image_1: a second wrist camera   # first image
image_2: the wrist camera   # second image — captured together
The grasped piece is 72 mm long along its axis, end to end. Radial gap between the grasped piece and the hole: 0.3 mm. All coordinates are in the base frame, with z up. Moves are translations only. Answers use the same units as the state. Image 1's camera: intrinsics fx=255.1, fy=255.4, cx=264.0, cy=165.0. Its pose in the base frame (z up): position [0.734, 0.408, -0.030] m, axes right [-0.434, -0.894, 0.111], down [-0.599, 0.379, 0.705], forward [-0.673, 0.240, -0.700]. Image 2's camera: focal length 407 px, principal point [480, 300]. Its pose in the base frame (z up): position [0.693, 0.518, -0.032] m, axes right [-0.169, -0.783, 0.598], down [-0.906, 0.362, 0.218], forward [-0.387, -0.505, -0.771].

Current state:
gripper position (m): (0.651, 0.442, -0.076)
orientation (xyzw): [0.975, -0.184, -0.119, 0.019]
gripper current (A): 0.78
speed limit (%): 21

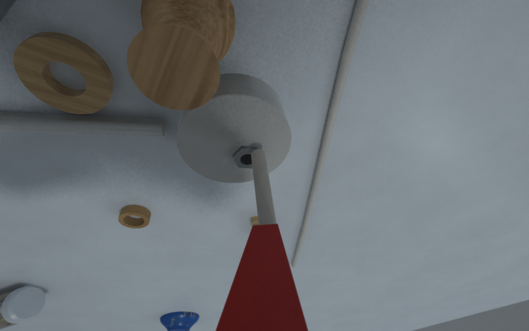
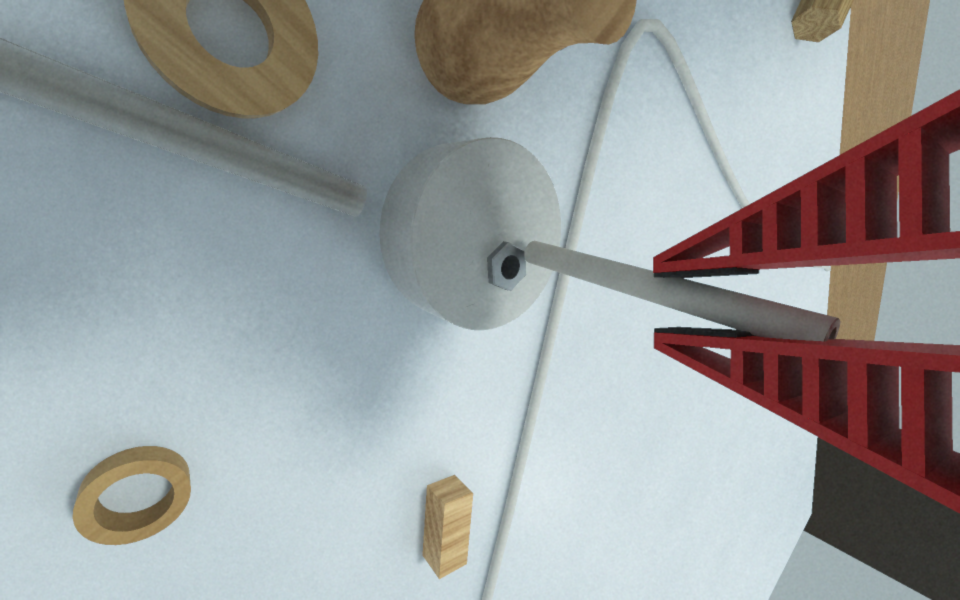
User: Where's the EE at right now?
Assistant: (0.651, 0.442, -0.076)

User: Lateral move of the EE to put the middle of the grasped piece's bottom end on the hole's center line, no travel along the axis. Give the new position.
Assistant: (0.648, 0.449, -0.076)
